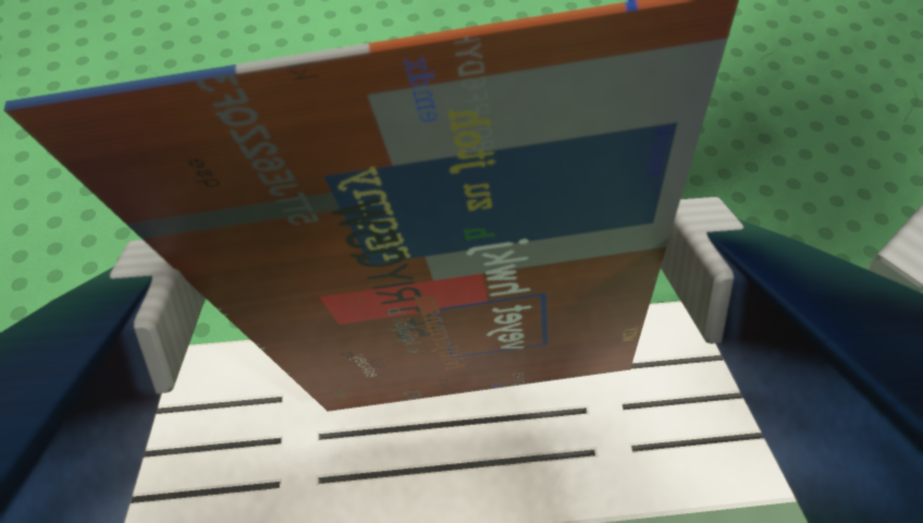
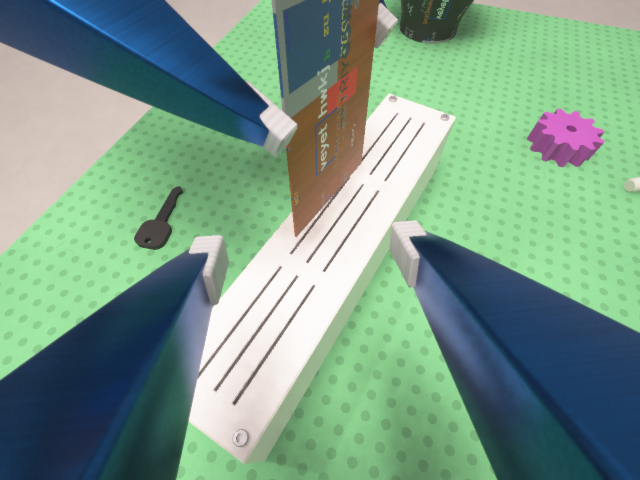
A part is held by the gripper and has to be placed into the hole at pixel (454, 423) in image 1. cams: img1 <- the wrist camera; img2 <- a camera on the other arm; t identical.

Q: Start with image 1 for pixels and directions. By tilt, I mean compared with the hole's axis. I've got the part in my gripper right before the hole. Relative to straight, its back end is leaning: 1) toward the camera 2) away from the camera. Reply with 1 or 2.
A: 1
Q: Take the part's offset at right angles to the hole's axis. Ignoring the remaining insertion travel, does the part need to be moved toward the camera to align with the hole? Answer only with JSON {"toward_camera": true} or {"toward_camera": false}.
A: {"toward_camera": false}
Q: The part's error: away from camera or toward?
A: Toward the camera.
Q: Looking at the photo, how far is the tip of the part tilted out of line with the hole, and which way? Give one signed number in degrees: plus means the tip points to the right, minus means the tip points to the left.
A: 7°
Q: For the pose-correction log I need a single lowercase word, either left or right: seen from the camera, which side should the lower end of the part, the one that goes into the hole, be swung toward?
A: left
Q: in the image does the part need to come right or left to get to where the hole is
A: left
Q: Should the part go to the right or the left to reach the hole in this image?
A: The left
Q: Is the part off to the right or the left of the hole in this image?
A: The right
